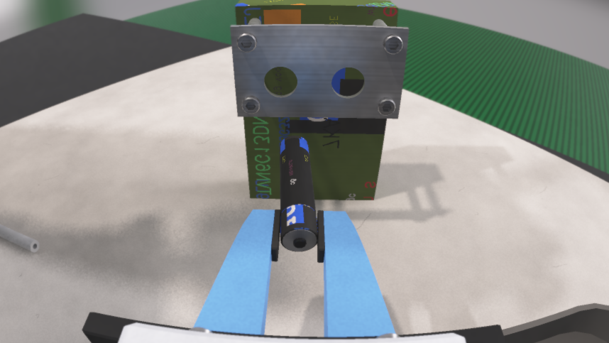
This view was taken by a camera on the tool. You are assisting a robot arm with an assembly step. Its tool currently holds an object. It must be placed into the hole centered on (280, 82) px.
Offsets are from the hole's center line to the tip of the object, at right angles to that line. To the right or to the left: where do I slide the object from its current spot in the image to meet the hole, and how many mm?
To the left, 6.4 mm

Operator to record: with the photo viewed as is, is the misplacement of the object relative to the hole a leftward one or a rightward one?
Rightward

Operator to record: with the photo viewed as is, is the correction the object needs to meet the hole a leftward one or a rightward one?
Leftward

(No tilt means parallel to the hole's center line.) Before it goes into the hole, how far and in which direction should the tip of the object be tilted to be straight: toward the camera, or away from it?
3° away from the camera

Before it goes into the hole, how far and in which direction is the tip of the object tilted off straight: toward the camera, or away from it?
3° toward the camera

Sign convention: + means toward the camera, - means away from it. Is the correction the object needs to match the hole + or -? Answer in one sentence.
The correction is +.

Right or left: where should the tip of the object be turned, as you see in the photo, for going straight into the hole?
right

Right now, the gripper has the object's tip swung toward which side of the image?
Left

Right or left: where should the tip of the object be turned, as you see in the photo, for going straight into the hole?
right
